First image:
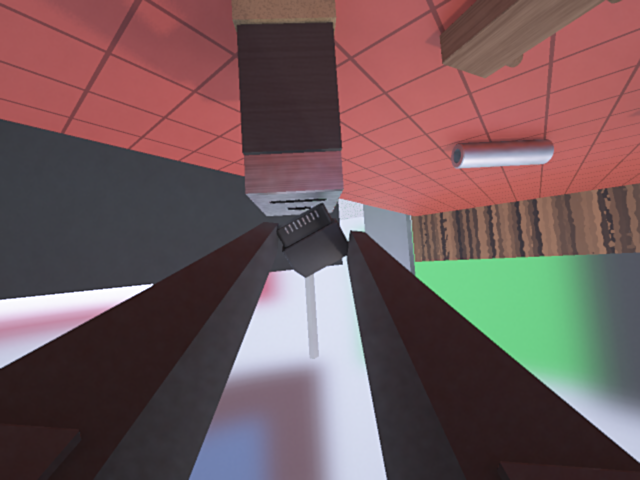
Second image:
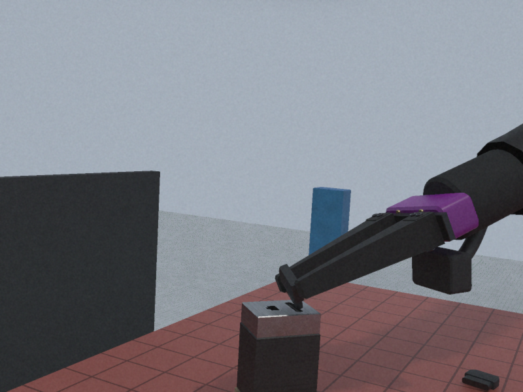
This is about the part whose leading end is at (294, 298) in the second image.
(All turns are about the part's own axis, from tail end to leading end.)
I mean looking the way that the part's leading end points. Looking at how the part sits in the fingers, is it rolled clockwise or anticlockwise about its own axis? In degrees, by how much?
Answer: Clockwise, 11 degrees

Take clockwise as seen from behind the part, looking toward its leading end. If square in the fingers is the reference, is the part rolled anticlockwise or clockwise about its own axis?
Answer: Clockwise

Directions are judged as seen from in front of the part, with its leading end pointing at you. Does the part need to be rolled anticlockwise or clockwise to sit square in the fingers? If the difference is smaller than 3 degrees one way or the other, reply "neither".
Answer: Clockwise
